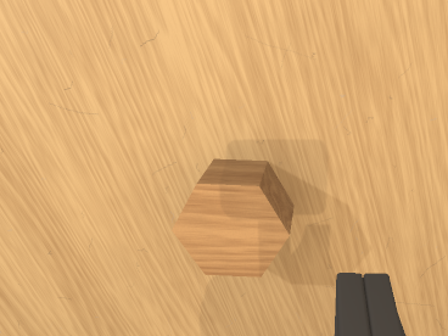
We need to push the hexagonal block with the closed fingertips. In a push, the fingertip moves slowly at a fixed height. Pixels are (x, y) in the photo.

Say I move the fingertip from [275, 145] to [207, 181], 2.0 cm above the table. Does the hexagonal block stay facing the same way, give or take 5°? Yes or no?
No
